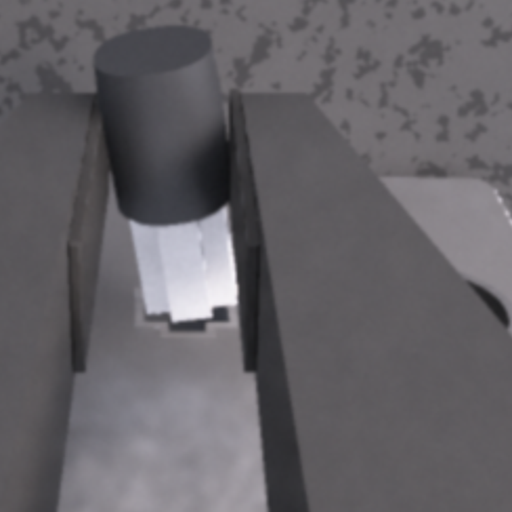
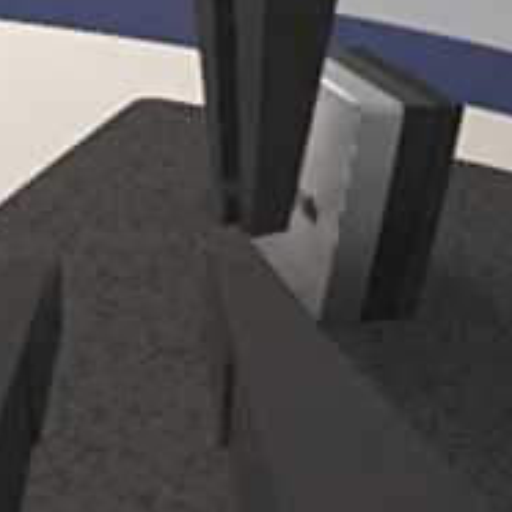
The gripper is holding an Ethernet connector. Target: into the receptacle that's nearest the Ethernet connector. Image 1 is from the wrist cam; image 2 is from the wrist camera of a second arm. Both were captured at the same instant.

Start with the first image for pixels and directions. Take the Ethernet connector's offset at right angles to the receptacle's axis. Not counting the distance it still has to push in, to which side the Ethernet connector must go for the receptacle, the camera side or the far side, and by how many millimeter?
To the far side, 7.6 mm.
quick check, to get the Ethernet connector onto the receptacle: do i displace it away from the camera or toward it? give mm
away from the camera, 7.6 mm
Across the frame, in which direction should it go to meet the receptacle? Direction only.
left
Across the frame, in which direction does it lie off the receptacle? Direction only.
right
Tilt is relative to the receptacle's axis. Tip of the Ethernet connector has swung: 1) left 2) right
2
